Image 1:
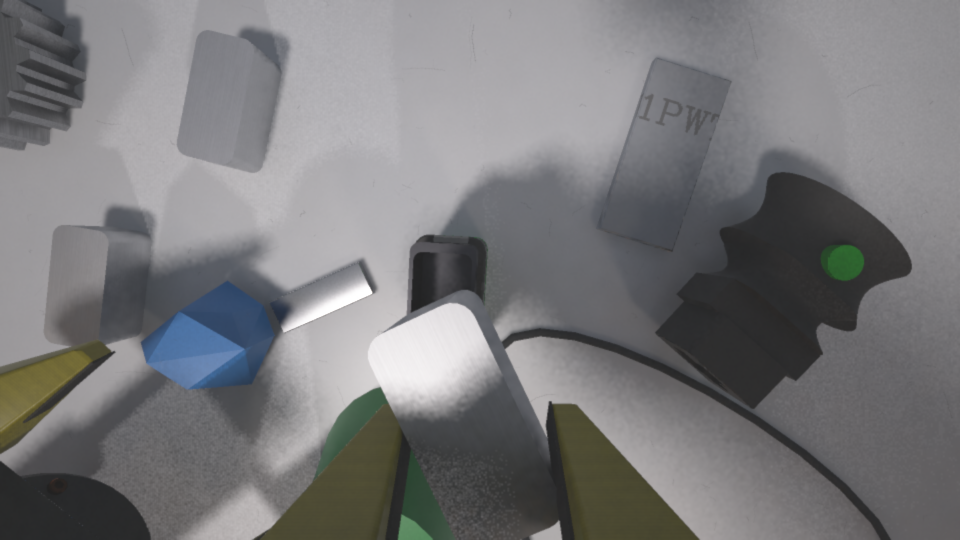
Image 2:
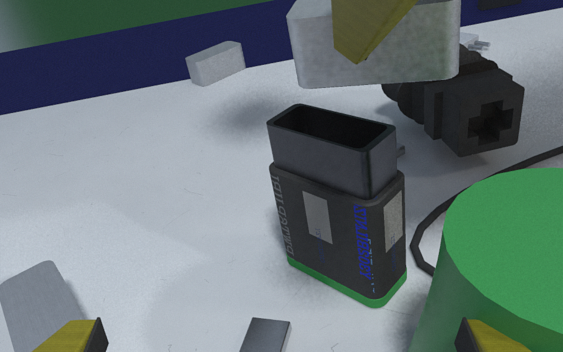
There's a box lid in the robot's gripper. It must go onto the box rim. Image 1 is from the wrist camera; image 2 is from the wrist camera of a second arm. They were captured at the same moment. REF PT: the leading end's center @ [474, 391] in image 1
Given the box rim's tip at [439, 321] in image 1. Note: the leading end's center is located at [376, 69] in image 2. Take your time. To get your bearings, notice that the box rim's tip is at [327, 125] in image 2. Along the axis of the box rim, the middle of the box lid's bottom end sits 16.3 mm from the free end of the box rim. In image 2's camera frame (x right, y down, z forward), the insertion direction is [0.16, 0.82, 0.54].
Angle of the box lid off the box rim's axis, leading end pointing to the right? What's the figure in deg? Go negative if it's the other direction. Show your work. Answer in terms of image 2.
Leading end at [376, 69]
10 mm back along its center line: [373, 36]
If it were straight, that would be at [374, 35]
The difference has a component of 0.8 px to the left
At about 3.62 px/mm, that's 0.8 / 3.62 = 0.2 mm
Its rear end leans asin(0.2 / 10) = 1° that way, so its leading end points to the right
Final answer: 1
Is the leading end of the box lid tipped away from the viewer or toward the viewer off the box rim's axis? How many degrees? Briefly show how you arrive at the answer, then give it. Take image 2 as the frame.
If it were straight, the box lid would be seen about 68° from end-on
It's seen about 66° from end-on
Its rear end leans 68 - 66 = 2° toward the viewer, so its leading end points away from the viewer
Final answer: 2° away
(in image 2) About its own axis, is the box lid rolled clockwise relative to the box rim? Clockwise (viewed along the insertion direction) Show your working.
Across its leading end, its midline runs from [302, 74] to [457, 62]
Matched to the box rim, that would run from [317, 59] to [448, 80]
So it's rolled about 29° anticlockwise
Final answer: no
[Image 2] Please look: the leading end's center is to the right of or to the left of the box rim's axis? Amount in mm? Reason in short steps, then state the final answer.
Leading end at [376, 69], box rim at [327, 125]
Gap along the axis ≈ 16.3 mm
Pushed straight on, it lands at [378, 118]
Its miss has a component of 51.9 px to the right
Scale that way ≈ 3.21 px/mm
Offset = 51.9 / 3.21 = 16.2 mm
Final answer: 16.2 mm right
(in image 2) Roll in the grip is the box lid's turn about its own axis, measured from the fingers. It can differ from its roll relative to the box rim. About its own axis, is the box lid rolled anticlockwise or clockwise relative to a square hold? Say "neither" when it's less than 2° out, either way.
anticlockwise
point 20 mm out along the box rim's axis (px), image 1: [428, 339]
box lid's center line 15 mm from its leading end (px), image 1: [468, 418]
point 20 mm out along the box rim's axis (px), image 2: [320, 64]
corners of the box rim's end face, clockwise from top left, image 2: [262, 123], [296, 102], [399, 126], [366, 153]
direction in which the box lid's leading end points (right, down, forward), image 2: [0.18, 0.80, 0.57]
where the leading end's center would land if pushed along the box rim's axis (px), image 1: [476, 370]
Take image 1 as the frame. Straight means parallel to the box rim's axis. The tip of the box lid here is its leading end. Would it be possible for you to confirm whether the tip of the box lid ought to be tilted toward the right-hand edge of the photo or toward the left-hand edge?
It ought to be tilted toward the left-hand edge.
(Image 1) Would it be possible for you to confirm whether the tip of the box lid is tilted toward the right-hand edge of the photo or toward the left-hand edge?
It is tilted toward the right-hand edge.
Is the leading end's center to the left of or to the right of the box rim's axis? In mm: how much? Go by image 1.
9.8 mm right
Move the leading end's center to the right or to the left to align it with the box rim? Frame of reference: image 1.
left
